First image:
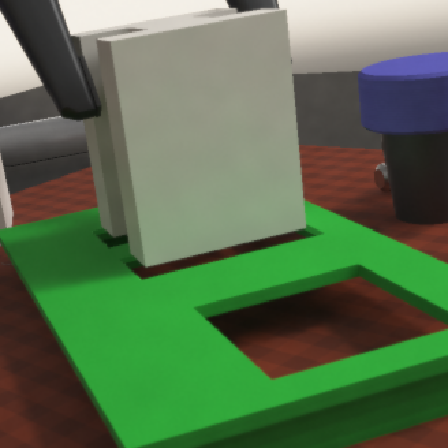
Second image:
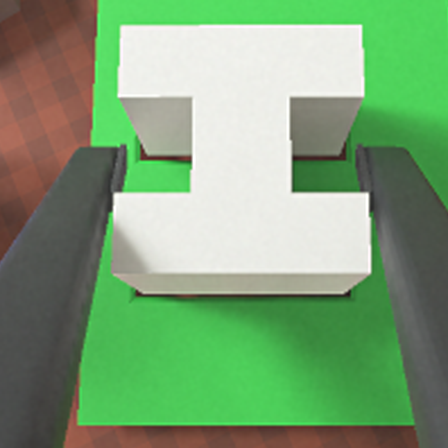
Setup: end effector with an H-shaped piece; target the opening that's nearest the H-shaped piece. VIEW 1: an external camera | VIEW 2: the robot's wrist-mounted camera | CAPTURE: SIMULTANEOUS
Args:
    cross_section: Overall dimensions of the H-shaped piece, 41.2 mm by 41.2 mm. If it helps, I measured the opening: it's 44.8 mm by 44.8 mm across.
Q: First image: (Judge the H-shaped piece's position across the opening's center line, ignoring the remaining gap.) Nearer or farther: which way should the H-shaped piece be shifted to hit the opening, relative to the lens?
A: Nearer
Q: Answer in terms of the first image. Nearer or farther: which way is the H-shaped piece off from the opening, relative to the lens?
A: Farther
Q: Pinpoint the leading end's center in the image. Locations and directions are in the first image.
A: (197, 226)
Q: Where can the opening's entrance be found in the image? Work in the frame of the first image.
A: (199, 232)
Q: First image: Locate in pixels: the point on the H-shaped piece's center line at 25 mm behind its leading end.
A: (184, 131)
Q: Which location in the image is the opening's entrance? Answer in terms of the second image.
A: (243, 188)
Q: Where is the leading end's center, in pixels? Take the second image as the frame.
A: (243, 192)
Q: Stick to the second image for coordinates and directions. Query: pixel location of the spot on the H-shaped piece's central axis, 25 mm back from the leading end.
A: (242, 172)
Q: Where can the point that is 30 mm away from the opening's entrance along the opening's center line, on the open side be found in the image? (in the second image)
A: (242, 162)
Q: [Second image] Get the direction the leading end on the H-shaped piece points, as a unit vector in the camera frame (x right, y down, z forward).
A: [0.01, 0.33, 0.94]
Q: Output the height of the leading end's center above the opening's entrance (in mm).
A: 1.2
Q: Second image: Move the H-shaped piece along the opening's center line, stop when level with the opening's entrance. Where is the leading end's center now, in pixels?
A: (243, 193)
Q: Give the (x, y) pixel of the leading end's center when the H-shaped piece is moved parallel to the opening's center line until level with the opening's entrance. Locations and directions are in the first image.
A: (198, 231)
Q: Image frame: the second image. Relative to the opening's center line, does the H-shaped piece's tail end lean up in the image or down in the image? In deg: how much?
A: 0°
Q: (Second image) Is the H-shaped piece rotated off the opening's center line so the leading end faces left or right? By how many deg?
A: 0°
